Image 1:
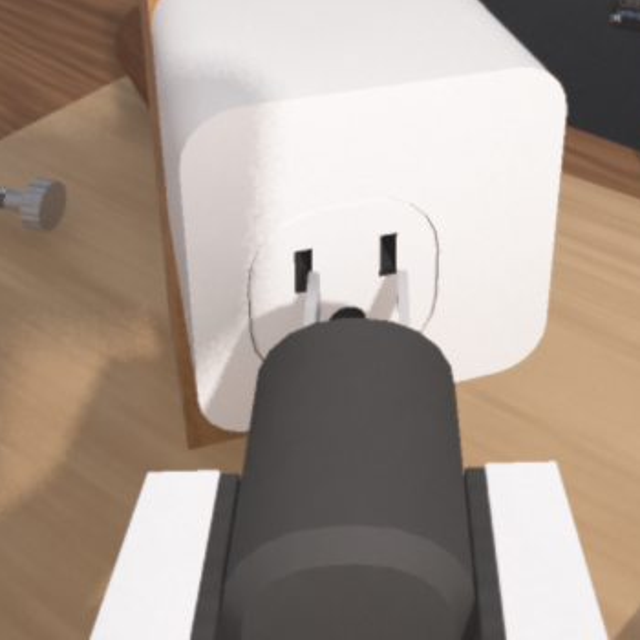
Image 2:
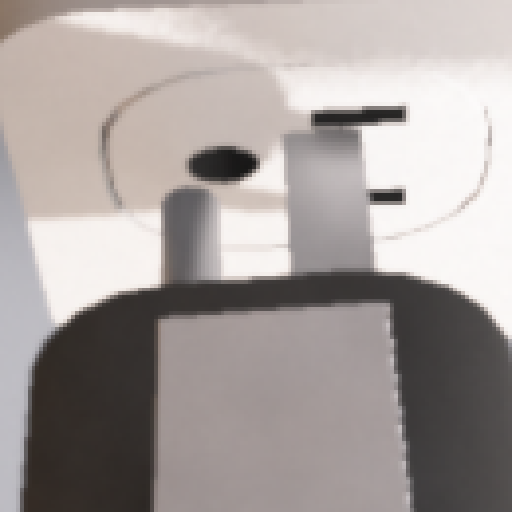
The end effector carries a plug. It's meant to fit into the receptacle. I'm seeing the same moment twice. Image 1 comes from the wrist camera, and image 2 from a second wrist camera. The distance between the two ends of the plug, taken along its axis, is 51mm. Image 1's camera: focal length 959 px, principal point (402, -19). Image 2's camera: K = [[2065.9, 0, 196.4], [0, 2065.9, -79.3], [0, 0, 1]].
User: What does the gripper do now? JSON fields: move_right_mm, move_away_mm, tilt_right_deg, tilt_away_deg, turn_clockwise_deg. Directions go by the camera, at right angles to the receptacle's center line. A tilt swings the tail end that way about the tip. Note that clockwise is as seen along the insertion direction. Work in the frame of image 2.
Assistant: {"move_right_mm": 2.8, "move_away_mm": -1.4, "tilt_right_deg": 0, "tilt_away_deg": 17, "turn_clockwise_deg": 1}
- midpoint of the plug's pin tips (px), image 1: (360, 315)
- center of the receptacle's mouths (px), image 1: (346, 291)
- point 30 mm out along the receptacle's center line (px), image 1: (410, 453)
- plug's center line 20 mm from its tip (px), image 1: (357, 423)
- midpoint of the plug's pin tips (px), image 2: (263, 197)
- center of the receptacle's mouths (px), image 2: (296, 161)
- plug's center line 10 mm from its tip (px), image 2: (267, 288)
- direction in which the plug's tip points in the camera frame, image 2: [-0.01, -0.59, 0.81]
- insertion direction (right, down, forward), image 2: [-0.02, -0.79, 0.61]
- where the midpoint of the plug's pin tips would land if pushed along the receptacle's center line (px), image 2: (262, 172)
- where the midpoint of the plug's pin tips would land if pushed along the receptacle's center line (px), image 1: (355, 304)
